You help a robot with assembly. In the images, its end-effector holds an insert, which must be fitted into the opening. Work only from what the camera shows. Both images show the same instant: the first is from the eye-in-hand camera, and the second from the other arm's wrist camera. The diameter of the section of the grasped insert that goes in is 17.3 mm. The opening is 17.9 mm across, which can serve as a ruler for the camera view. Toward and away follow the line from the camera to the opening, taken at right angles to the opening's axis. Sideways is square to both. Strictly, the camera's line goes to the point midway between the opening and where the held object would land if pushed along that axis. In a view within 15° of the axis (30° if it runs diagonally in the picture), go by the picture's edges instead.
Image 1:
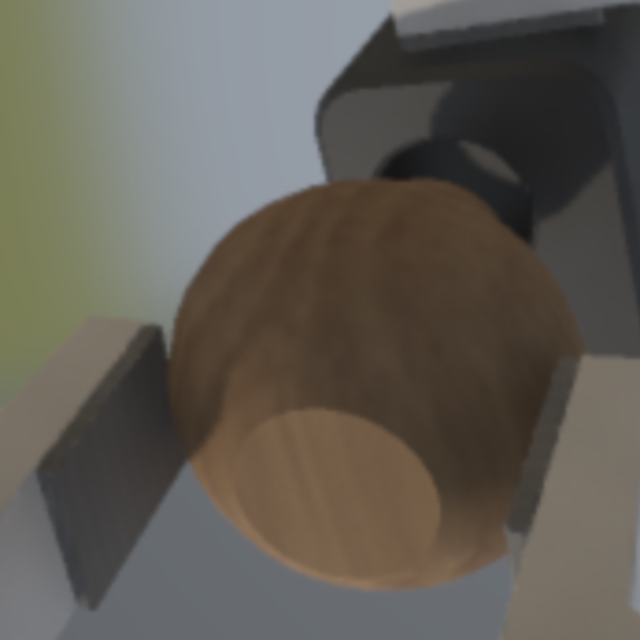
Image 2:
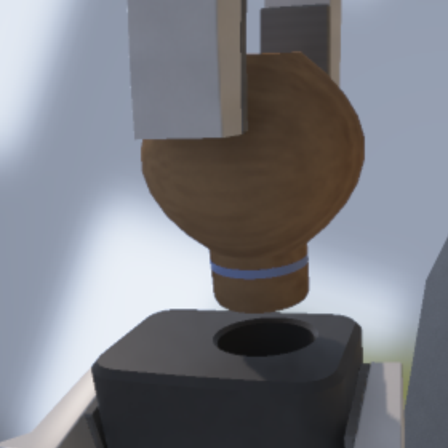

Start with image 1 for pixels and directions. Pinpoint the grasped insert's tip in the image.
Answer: (433, 252)
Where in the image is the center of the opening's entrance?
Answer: (451, 217)
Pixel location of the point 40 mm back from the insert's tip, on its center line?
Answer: (341, 483)
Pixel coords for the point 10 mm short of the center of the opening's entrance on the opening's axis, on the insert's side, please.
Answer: (427, 263)
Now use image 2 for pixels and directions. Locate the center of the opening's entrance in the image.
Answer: (265, 335)
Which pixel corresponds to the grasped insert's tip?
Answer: (261, 295)
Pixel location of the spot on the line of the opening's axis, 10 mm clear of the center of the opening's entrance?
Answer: (261, 282)
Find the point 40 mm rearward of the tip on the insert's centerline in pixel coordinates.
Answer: (250, 65)
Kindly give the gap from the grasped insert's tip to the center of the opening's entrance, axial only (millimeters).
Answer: 8 mm
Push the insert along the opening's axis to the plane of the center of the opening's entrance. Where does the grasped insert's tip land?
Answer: (265, 335)
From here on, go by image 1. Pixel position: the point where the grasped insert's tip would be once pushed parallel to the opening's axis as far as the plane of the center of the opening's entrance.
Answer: (451, 217)
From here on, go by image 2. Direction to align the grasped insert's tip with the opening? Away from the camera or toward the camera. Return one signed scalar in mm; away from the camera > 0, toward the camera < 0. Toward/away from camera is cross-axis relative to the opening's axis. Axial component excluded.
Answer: 0
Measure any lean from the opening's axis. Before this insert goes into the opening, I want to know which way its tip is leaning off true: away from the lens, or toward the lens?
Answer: Away from the lens
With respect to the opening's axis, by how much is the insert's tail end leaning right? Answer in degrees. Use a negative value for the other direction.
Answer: 0
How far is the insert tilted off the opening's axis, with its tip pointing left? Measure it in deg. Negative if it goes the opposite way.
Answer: 0
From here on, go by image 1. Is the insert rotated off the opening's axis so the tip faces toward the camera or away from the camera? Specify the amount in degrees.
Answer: Away, 3°
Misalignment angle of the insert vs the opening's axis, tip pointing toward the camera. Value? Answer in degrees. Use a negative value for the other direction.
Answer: -3
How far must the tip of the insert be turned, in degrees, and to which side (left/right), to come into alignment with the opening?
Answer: 3 degrees, right
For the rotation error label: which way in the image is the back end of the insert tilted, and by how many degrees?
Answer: Right, 3°
